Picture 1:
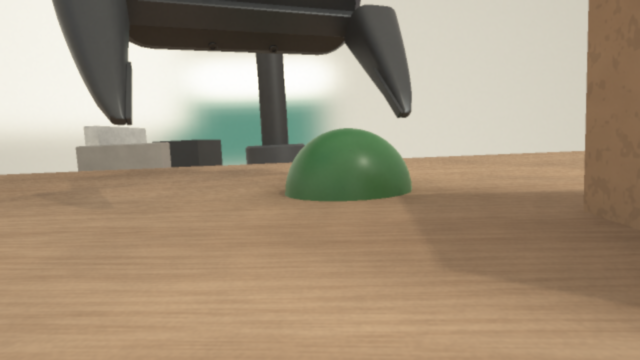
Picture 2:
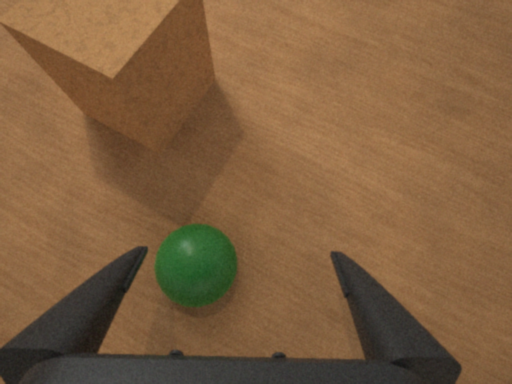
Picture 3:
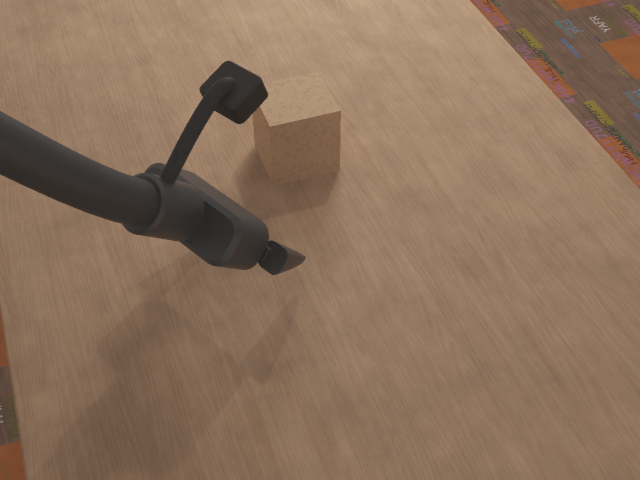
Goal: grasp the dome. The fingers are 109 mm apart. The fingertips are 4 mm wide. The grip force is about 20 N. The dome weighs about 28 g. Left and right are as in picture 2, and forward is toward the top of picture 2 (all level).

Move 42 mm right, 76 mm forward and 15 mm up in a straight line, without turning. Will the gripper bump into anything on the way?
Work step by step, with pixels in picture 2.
Path of the gripper's tip: (239, 250) to (307, 126)
Height above the table: 33 mm to 48 mm
Nothing is in the way.
Answer: No
